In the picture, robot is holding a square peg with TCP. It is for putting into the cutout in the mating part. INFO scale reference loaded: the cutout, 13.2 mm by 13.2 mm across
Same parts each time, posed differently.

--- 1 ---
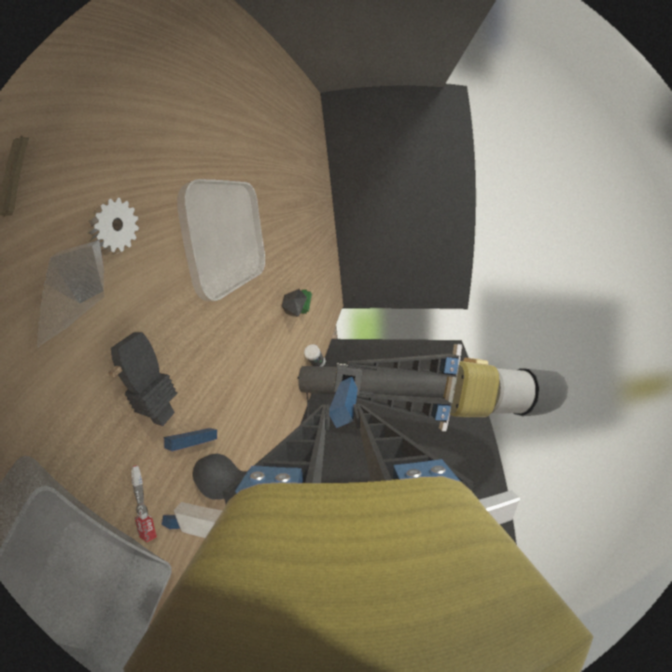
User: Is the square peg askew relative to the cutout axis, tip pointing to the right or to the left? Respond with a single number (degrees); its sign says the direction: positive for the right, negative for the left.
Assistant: 7

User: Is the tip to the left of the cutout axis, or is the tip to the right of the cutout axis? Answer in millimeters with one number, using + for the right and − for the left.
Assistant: 0.2

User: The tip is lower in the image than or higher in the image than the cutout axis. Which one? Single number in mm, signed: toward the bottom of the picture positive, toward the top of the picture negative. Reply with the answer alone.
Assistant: 1.9
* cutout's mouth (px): [348, 381]
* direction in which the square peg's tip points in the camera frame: [0.12, -0.08, 0.99]

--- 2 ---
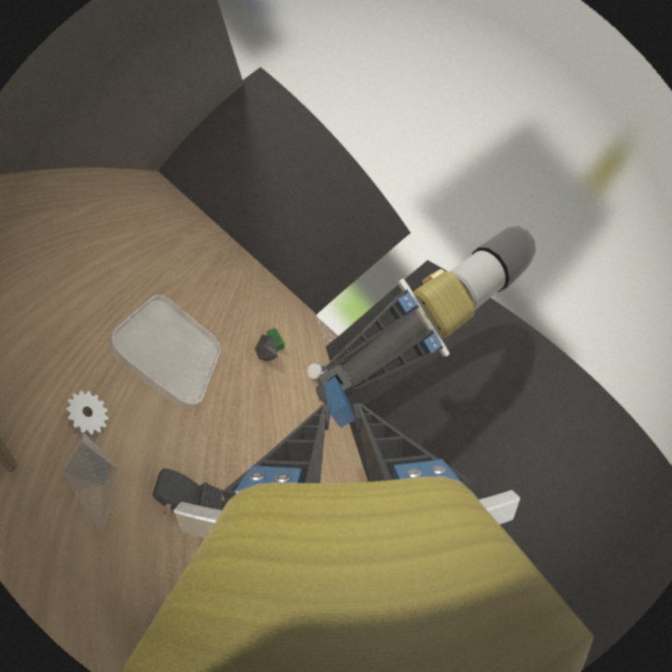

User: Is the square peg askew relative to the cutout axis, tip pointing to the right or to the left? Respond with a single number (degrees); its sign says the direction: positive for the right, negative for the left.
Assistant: -6

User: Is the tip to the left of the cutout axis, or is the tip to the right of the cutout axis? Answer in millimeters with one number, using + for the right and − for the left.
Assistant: -2.2

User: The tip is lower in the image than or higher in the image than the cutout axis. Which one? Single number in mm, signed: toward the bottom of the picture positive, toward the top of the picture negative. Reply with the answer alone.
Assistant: -1.2
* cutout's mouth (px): [335, 382]
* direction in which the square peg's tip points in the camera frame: [-0.10, -0.08, 0.99]
